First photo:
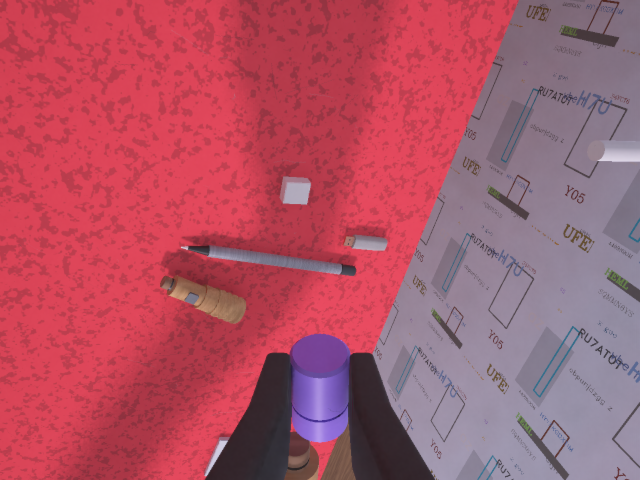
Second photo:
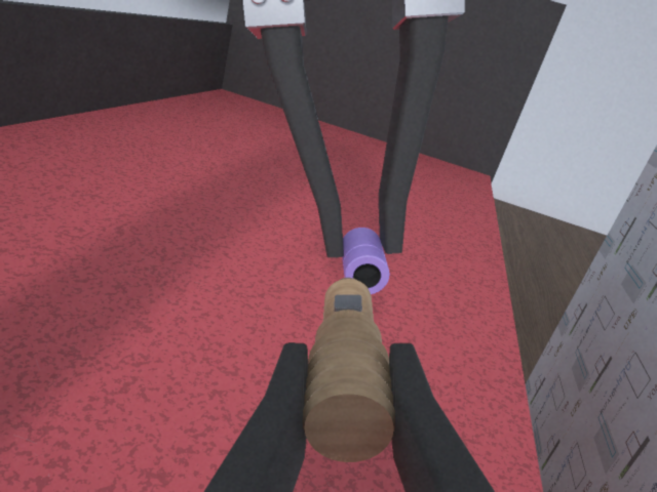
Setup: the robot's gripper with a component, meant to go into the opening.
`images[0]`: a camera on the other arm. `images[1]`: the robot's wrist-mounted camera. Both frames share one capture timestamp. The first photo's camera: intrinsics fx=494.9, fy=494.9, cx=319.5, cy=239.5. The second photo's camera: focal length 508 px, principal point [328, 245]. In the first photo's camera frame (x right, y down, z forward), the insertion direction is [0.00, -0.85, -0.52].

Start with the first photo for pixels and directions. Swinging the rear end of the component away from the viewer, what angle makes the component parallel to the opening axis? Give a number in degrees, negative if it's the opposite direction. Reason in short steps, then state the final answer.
Tip at [295, 443]
10 mm back along its center line: [293, 467]
If it were straight, that would be at [295, 466]
The difference has a component of 0.9 px toward the viewer
At about 3.22 px/mm, that's 0.9 / 3.22 = 0.3 mm
Its rear end leans asin(0.3 / 10) = 2° that way, so its tip points away from the viewer
Answer: 2
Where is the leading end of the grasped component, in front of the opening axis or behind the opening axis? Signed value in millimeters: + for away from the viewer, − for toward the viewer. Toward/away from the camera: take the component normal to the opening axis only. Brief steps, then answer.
The first photo: tip at [295, 443], opening at [320, 418]
The second photo: tip at [347, 288], opening at [367, 276]
Let g be the gap along the axis, d the offset away from the first photo's camera, and s the offset to the right in the first photo
s ≈ -6.8 mm
In the first photo it looks 6.3 mm out along the axis: 0.63 g - 0.78 d - 0.03 s = 6.3
In the second photo it looks 2.7 mm out along the axis: 0.49 g + 0.86 d + 0.16 s = 2.7
Solving: g = 8.9 mm, d = -0.6 mm
Answer: -0.6
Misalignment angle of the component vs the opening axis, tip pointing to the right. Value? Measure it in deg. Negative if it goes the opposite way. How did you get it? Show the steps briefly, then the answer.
Tip at [295, 443]
10 mm back along its center line: [293, 467]
If it were straight, that would be at [295, 466]
The difference has a component of 2.1 px to the left
At about 3.54 px/mm, that's 2.1 / 3.54 = 0.6 mm
Its rear end leans asin(0.6 / 10) = 3° that way, so its tip points to the right
Answer: 3
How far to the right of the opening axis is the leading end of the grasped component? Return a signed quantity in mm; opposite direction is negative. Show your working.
Tip at [295, 443], opening at [320, 418]
Gap along the axis ≈ 8.9 mm
Pushed straight in, it lands at [294, 422]
Its miss has a component of 25.9 px to the left
Scale that way ≈ 3.79 px/mm
Offset = 25.9 / 3.79 = 6.8 mm
Answer: -6.8
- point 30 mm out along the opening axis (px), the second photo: [377, 328]
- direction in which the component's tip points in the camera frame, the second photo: [0.03, -0.40, 0.91]
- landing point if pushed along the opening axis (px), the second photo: [346, 274]
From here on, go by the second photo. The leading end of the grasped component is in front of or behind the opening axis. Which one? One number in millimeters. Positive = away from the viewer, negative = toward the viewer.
-1.7
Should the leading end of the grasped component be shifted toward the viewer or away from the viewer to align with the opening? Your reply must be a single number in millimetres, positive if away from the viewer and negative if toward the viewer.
1.7
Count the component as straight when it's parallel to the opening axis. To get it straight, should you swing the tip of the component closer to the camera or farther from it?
closer
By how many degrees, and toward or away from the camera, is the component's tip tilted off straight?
2 degrees, away from the camera.
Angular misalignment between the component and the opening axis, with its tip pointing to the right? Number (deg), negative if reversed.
3
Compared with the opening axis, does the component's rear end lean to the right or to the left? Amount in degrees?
left, 3°
